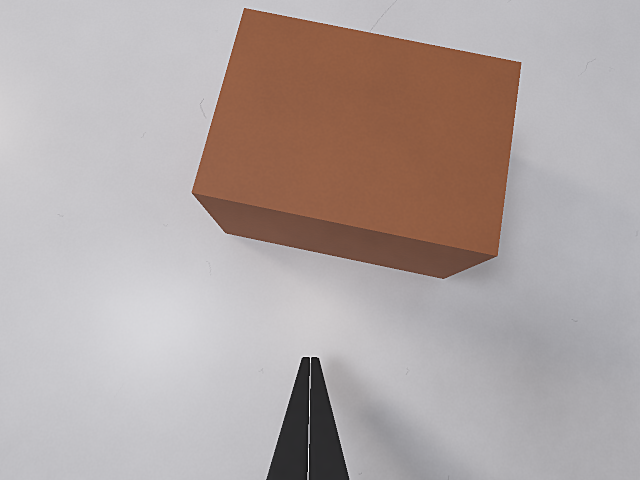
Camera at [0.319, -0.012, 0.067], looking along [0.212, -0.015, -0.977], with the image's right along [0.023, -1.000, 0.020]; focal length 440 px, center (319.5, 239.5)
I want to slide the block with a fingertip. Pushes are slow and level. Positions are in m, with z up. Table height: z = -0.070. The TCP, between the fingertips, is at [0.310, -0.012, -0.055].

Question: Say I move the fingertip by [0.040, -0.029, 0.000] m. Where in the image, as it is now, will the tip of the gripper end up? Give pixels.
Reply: [414, 228]

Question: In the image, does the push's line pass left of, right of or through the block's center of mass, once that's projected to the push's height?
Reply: Right of it

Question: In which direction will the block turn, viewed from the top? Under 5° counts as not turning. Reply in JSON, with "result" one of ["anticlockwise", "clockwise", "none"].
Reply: {"result": "anticlockwise"}

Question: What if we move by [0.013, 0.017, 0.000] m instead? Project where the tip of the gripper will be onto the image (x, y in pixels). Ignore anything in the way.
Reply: [248, 317]
